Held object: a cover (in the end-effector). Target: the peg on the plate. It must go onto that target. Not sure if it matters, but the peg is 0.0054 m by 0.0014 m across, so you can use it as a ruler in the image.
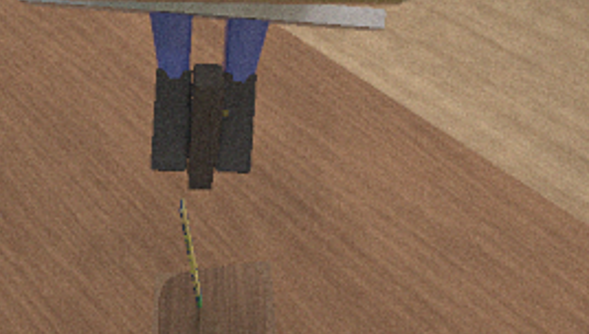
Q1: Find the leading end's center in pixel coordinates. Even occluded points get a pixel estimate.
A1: (199, 178)

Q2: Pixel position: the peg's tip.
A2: (182, 205)

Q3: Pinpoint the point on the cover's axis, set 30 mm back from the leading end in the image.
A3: (207, 97)

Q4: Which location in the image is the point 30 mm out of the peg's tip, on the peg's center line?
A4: (168, 130)

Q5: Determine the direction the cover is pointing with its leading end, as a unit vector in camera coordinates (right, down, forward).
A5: [-0.20, 0.81, 0.56]

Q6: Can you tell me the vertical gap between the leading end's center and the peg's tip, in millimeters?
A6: 11.3 mm

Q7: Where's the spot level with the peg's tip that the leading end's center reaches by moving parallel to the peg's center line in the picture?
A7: (203, 205)

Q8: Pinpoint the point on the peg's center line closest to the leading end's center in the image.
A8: (177, 178)

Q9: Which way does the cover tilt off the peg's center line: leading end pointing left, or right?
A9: Left

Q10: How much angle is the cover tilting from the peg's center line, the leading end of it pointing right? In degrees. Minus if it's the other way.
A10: -10.5
